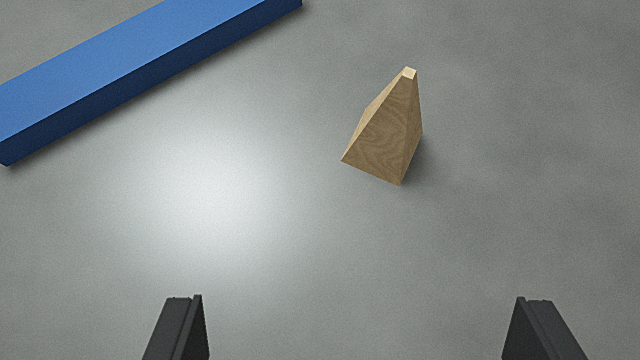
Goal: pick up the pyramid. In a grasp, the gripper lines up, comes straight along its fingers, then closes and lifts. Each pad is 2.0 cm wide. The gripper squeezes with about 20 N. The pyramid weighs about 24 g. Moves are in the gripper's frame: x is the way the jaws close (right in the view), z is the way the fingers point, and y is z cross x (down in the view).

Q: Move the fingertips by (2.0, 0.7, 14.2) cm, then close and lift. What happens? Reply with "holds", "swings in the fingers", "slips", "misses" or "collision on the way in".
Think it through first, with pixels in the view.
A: Open fingertips: (306, 130) and (447, 132)
Their height above the table: 2.9 cm
Way in: clear.
The fingers overlap it by 2.1 cm from their tips.
Width at the pads: 2.9 cm
Once gripped, the pads press on it about 20° from head-on.
Weight: about 24 g
Center of mass: (388, 130)
The pads can hold that.
Answer: holds

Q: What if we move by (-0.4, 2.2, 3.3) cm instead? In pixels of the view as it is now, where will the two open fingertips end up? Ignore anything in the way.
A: (223, 300) and (446, 302)

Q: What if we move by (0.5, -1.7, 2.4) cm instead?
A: (235, 212) and (505, 215)
